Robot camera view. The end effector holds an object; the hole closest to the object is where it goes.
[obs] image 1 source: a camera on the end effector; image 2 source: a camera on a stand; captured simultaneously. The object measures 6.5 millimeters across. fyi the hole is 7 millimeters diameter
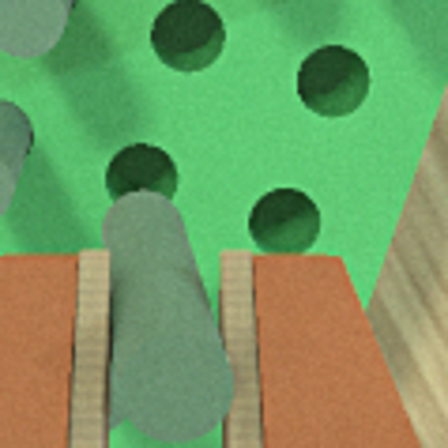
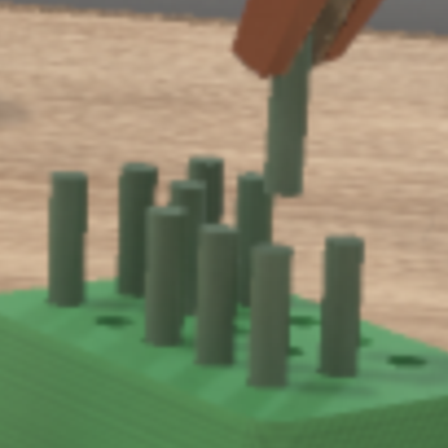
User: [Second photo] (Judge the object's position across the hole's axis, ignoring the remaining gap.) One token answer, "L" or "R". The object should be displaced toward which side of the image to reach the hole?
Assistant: R
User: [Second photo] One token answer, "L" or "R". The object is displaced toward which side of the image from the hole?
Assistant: L
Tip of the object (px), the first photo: (142, 230)
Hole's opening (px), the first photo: (141, 179)
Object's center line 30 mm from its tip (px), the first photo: (169, 354)
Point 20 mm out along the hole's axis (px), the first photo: (143, 231)
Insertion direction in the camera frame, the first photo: [-0.02, -0.20, 0.98]
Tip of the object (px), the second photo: (282, 193)
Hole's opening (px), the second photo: (284, 351)
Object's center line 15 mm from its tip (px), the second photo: (288, 102)
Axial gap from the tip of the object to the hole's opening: 27 mm
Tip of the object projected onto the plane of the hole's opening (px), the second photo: (275, 349)
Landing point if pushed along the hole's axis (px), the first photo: (140, 161)
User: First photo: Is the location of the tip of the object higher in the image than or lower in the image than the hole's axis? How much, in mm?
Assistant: Higher, 2 mm
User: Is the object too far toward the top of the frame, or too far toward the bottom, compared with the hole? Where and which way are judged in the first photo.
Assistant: Too far toward the top
